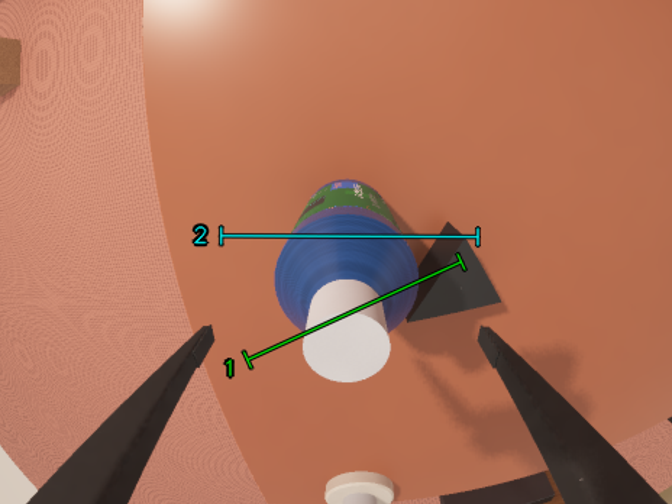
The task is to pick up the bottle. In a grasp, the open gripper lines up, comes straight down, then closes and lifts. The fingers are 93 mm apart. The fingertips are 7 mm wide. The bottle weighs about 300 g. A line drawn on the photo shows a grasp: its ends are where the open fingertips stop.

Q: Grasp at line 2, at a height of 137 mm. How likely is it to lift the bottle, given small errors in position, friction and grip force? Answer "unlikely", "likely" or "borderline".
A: unlikely
